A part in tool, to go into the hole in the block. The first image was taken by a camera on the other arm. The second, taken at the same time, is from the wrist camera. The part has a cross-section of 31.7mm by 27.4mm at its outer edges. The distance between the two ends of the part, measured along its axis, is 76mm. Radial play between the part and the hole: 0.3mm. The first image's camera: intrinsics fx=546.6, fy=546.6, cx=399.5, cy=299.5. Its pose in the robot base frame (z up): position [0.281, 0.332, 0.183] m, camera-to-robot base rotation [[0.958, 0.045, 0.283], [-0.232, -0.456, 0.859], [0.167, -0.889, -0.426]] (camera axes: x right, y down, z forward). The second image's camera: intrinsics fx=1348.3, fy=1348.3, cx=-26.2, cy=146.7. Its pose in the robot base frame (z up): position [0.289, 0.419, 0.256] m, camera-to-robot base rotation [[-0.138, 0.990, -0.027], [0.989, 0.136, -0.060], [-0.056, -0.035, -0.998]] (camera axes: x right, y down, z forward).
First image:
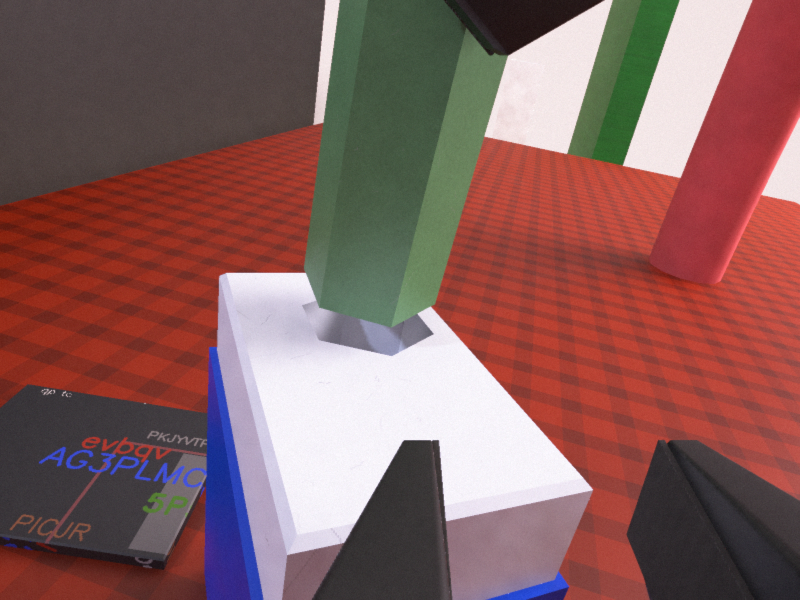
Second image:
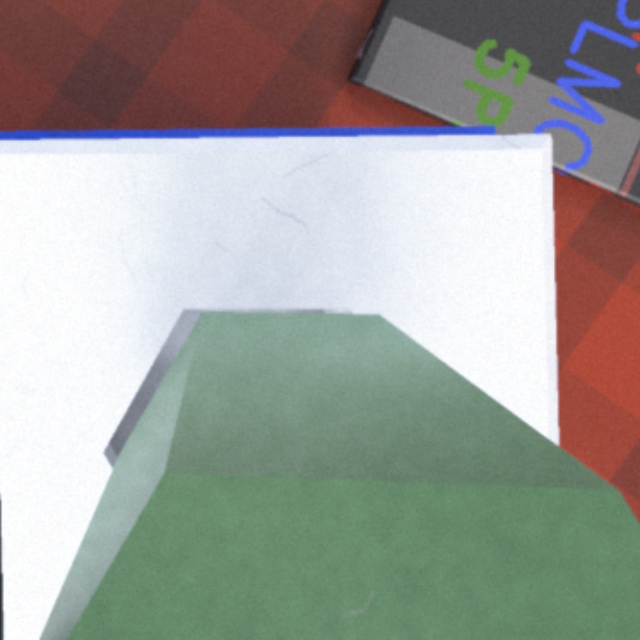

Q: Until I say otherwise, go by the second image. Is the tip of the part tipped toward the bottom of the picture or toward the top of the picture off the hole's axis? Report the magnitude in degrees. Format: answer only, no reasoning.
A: 0 degrees

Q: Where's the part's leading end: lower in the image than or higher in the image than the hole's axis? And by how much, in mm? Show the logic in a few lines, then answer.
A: Tip at (291, 463), hole at (268, 452)
Gap along the axis ≈ 8.5 mm
Pushed straight in, it lands at (275, 445)
Its miss has a component of 7.1 px toward the top of the picture
Scale that way ≈ 10.3 px/mm
Offset = 7.1 / 10.3 = 0.7 mm
So: 0.7 mm higher

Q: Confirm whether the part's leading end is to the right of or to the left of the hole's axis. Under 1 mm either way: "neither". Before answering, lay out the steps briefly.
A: Tip at (291, 463), hole at (268, 452)
Gap along the axis ≈ 8.5 mm
Pushed straight in, it lands at (275, 445)
Its miss has a component of 7.0 px right
Scale that way ≈ 10.33 px/mm
Offset = 7.0 / 10.33 = 0.7 mm
So: neither

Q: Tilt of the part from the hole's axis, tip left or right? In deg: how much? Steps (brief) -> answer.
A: Tip at (291, 463)
30 mm back along its center line: (311, 544)
If it were straight, that would be at (368, 549)
The difference has a component of 56.7 px left
At about 14.59 px/mm, that's 56.7 / 14.59 = 3.9 mm
Its rear end leans asin(3.9 / 30) = 7° that way, so its tip points right
So: 7 degrees right

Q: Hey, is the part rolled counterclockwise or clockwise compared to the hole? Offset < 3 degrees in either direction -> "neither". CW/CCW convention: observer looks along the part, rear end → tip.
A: neither
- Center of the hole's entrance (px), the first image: (367, 319)
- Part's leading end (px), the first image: (369, 286)
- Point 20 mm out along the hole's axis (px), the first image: (380, 241)
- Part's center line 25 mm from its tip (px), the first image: (390, 185)
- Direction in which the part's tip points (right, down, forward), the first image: [-0.21, 0.82, 0.53]
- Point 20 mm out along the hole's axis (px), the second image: (307, 499)
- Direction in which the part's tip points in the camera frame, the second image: [0.18, 0.04, 0.98]
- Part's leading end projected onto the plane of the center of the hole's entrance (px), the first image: (364, 318)
